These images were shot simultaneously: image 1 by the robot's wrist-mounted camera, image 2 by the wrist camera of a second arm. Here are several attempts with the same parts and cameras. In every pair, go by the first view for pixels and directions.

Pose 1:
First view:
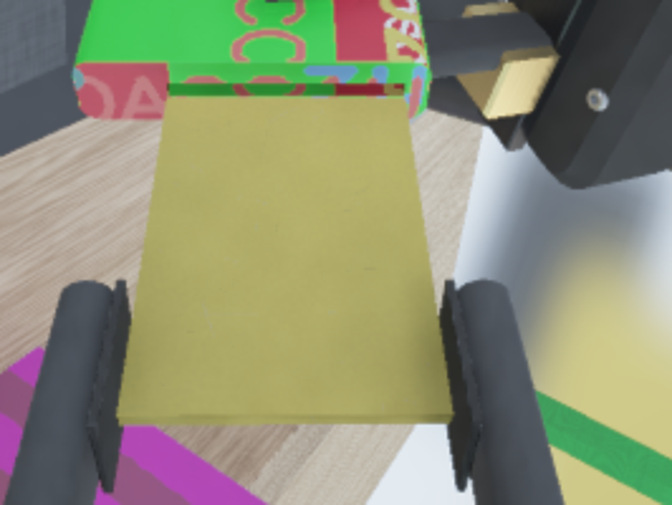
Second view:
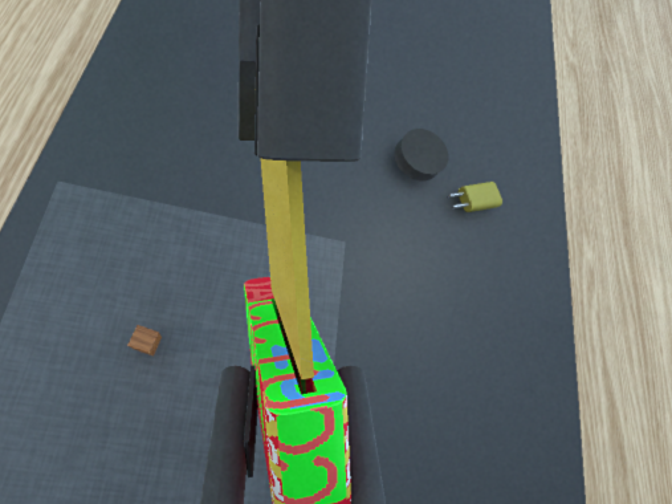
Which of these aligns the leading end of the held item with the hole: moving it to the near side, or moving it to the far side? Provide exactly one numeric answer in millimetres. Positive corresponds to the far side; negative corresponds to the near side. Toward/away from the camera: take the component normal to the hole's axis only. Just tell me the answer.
0.0
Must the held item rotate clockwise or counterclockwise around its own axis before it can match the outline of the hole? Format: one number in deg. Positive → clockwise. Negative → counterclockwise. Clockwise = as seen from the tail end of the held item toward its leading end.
0
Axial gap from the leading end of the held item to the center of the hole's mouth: 2.6 mm

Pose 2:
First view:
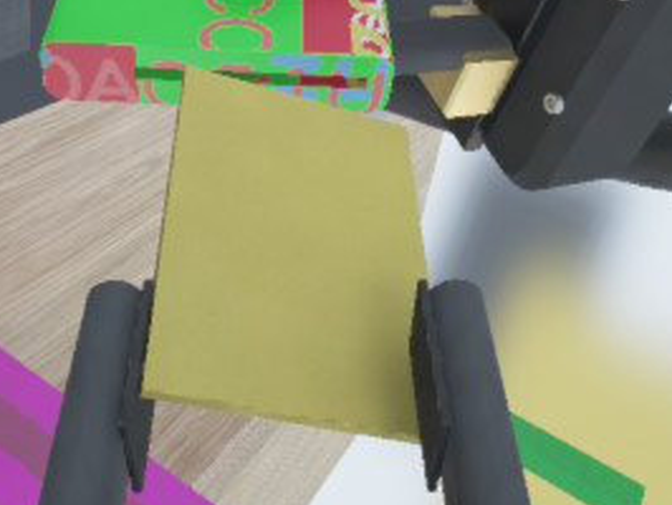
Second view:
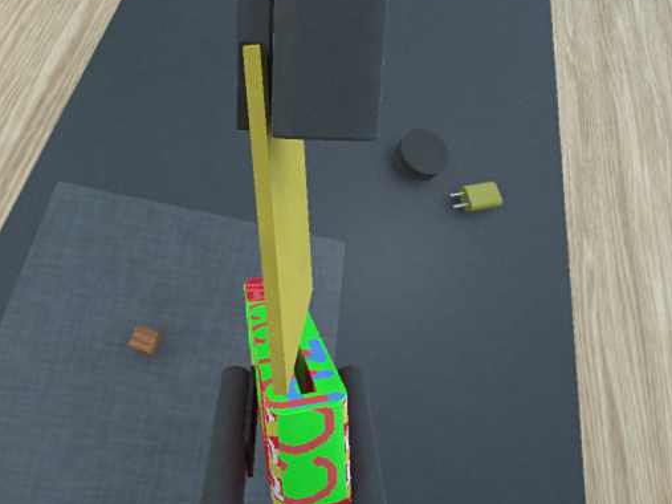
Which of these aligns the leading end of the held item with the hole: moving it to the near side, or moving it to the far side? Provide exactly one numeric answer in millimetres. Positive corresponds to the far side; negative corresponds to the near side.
0.3
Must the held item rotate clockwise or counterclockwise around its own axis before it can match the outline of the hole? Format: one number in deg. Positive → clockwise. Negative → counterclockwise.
-19
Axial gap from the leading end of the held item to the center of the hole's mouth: 5.5 mm

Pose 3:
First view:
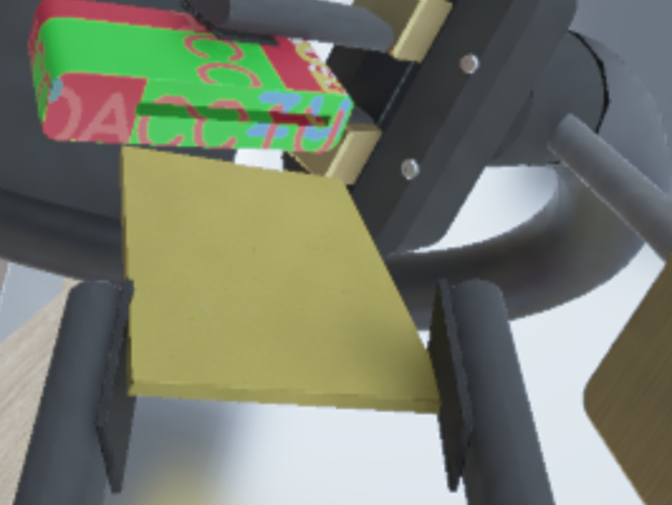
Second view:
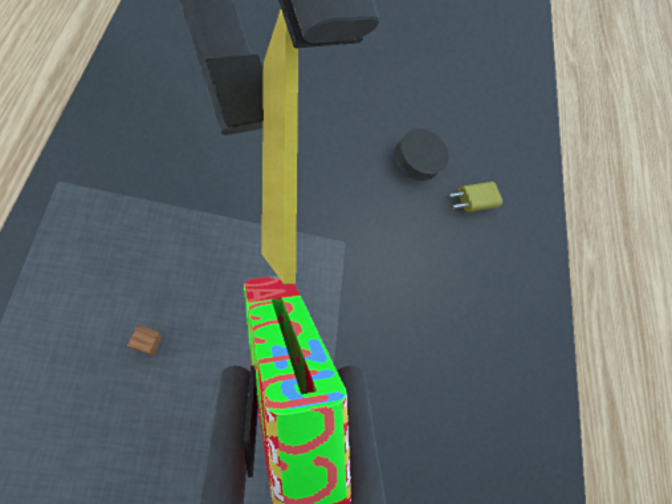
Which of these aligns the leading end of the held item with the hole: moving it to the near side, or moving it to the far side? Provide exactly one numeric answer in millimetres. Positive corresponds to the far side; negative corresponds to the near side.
2.1
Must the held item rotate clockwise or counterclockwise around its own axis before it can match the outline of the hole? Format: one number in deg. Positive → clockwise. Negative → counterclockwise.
0
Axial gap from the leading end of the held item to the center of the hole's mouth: 15.1 mm

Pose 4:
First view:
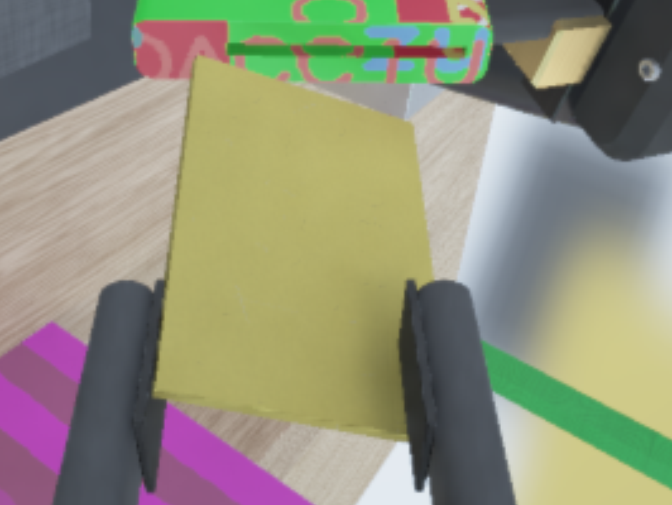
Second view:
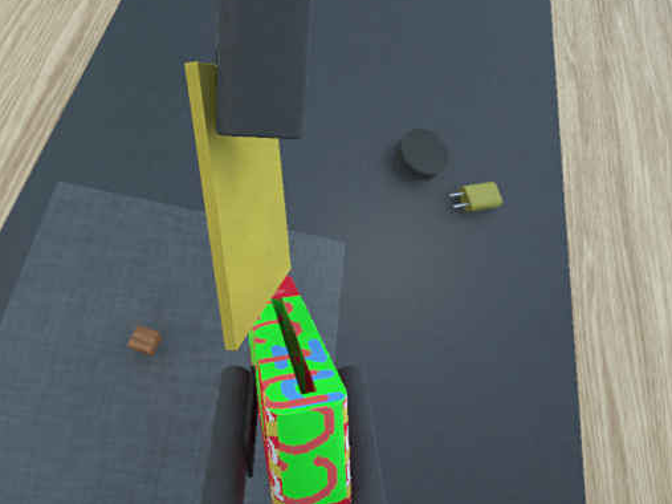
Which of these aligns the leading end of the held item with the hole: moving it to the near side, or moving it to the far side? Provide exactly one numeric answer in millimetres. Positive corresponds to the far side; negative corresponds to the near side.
-4.1
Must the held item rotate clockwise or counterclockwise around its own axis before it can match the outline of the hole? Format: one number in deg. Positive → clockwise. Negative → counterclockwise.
-25
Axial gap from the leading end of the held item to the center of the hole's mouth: 5.8 mm
